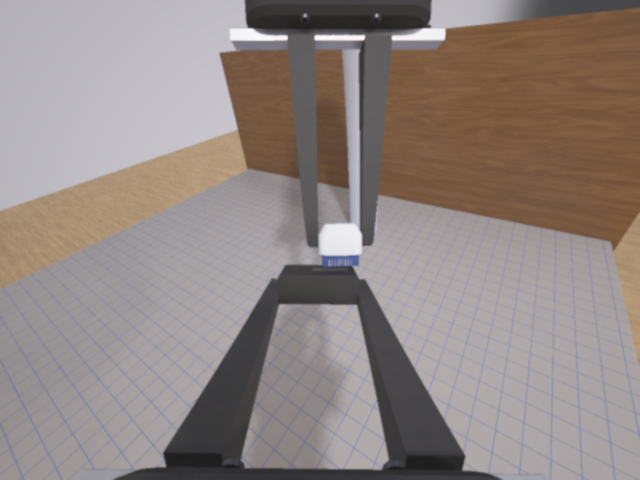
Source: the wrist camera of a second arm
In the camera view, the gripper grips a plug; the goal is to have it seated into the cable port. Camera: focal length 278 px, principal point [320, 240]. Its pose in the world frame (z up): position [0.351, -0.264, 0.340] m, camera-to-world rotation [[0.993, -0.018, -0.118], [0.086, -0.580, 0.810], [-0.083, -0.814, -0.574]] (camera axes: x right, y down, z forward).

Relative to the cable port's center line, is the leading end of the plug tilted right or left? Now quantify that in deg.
right, 2°

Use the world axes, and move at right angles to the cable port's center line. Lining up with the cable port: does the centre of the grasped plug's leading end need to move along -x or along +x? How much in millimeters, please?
-x, 5 mm

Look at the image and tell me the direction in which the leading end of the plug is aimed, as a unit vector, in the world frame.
[-0.02, -0.44, -0.90]

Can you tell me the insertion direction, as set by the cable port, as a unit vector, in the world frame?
[-0.04, -0.47, -0.88]

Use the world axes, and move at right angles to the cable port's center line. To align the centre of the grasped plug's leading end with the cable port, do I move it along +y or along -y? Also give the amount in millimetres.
Can't tell exactly from this view: somewhere between 5 mm -y and 7 mm +y. I'd look again from closer, or from another side.

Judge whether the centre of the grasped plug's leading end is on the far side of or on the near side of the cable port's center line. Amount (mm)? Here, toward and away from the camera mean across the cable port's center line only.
Hard to tell from this view: probably between 4 mm to the near side and 7 mm to the far side. I'd look again from closer, or from another side.

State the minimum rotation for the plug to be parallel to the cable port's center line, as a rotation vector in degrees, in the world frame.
[-2, 1, -1]
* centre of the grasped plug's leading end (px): [340, 265]
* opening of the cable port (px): [330, 269]
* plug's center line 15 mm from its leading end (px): [339, 239]
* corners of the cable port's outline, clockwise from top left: [312, 268], [348, 268], [350, 271], [311, 270]
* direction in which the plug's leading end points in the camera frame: [0.02, 0.99, 0.16]
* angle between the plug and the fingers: 0°
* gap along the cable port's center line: 2 mm
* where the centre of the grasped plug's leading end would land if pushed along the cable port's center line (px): [340, 268]
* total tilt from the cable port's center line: 2°
